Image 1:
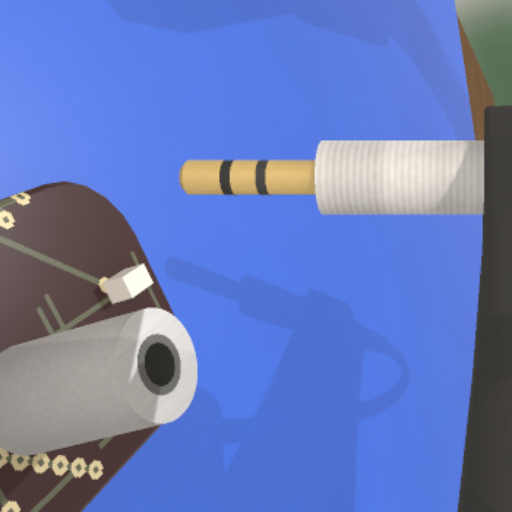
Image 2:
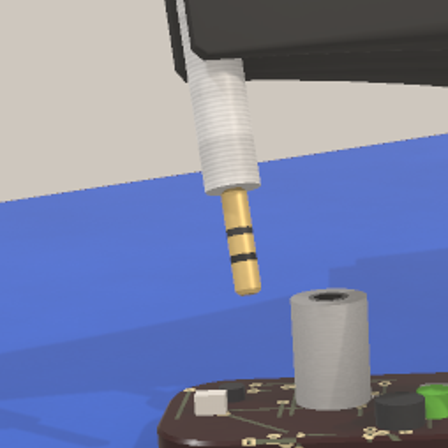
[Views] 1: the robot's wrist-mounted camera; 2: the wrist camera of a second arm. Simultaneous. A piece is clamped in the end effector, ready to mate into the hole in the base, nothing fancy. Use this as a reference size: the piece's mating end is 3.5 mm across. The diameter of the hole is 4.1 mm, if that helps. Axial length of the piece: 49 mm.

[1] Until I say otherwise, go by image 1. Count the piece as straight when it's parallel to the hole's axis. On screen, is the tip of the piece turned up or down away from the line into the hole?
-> up
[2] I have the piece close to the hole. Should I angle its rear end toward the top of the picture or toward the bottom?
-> Top
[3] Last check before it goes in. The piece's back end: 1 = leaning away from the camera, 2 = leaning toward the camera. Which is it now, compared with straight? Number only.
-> 1
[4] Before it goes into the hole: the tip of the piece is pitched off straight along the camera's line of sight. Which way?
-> Toward the lens
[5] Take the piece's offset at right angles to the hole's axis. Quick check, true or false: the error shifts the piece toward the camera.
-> False
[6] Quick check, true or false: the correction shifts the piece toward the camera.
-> True
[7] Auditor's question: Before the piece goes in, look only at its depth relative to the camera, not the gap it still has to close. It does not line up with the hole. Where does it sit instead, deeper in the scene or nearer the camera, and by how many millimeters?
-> Deeper in the scene, 6.1 mm
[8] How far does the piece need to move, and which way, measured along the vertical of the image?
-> 16.8 mm toward the bottom
